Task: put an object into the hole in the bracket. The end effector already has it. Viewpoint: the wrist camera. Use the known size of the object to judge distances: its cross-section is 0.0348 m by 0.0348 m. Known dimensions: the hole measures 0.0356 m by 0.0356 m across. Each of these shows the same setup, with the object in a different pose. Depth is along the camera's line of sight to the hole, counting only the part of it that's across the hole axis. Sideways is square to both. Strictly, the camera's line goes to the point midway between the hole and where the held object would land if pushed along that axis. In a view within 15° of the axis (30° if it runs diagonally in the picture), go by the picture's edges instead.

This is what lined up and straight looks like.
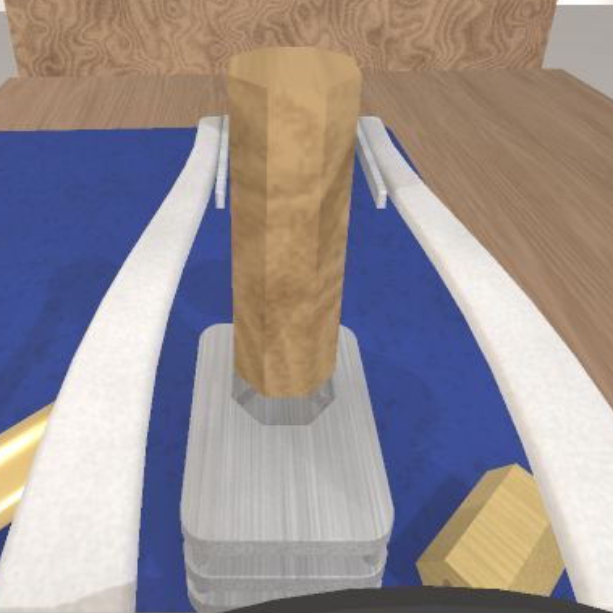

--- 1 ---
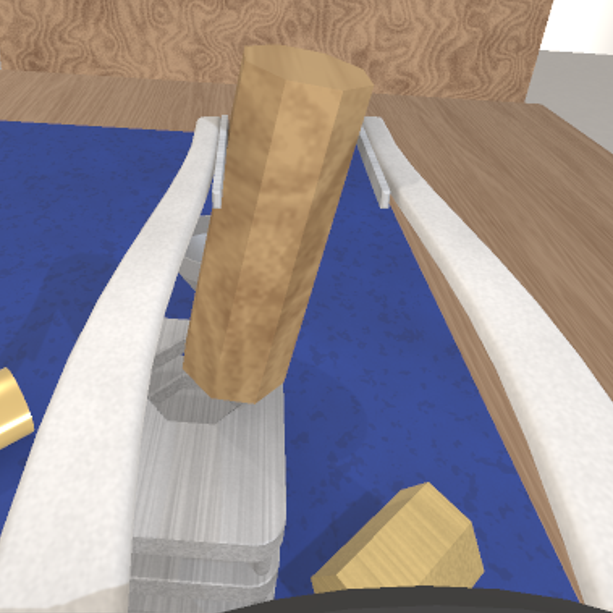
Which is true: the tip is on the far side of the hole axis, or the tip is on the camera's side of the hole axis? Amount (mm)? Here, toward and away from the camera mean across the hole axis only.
far side, 0.2 mm
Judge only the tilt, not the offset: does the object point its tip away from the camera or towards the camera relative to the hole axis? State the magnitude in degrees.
0°
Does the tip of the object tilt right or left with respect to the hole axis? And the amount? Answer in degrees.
left, 7°

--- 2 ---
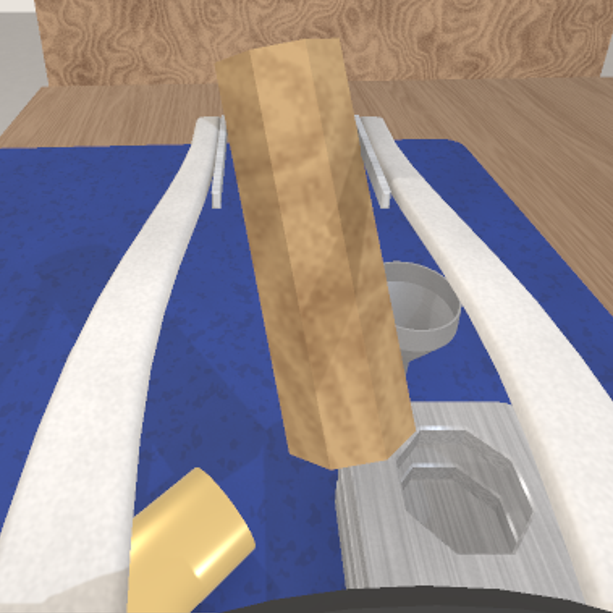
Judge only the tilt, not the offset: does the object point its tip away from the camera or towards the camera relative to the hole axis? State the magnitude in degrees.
towards, 20°
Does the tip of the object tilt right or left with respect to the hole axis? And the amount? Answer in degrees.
right, 20°

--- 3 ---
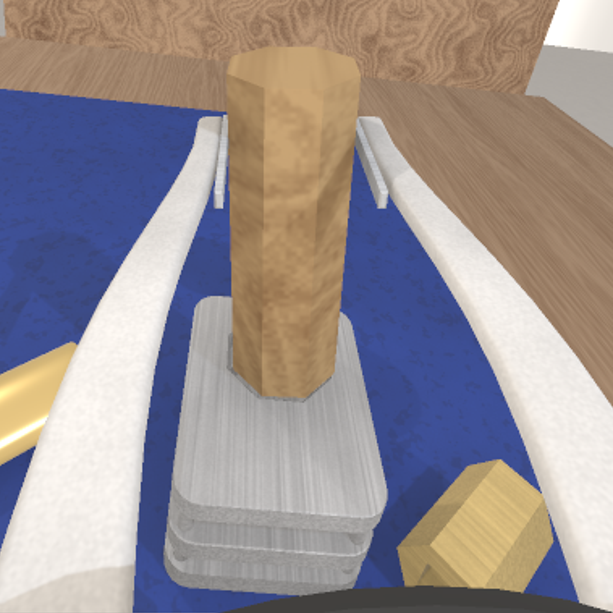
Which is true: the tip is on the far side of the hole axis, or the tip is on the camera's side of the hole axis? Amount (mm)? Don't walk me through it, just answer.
camera's side, 1.8 mm
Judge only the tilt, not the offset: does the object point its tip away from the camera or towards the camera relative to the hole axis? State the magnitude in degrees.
away, 2°
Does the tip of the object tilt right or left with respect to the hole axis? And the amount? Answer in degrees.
right, 7°

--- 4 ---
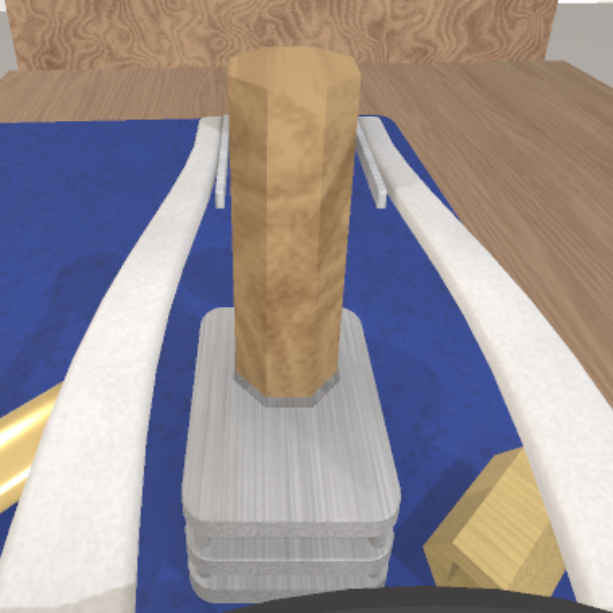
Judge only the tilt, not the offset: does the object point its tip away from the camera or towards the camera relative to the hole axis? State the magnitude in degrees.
0°
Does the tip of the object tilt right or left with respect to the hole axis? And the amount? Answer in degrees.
0°

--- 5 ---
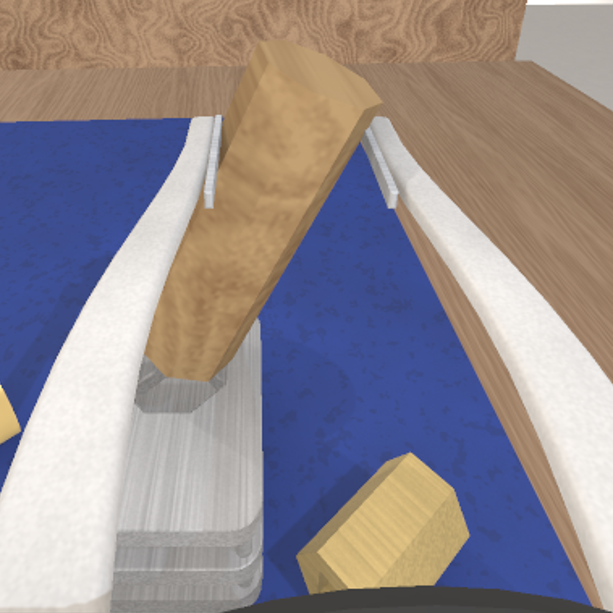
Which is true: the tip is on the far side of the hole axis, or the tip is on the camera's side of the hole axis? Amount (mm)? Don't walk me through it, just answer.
far side, 4.6 mm
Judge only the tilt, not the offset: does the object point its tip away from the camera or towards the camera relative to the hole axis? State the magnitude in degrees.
away, 6°
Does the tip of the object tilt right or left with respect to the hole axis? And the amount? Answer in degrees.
left, 23°
